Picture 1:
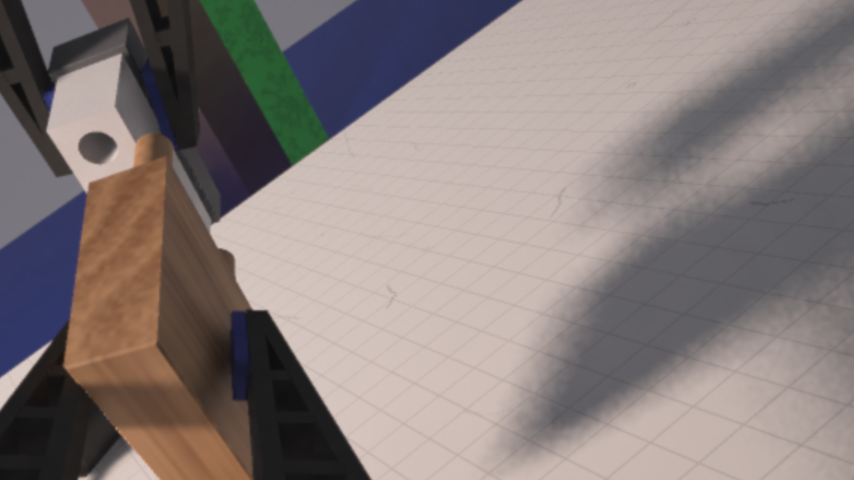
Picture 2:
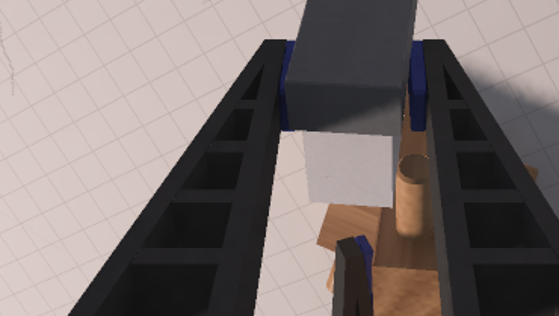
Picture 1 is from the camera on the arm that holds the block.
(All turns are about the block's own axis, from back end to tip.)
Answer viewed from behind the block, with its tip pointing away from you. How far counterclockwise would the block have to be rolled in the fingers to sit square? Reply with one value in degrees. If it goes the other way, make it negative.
-24
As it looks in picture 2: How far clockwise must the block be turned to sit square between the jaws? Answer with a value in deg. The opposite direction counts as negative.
-24
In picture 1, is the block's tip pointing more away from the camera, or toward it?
away
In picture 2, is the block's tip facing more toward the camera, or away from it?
toward
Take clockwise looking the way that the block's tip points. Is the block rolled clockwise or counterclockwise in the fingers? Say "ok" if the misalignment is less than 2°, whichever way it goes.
counterclockwise
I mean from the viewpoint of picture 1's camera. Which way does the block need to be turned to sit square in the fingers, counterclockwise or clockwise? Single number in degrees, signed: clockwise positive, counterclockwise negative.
24
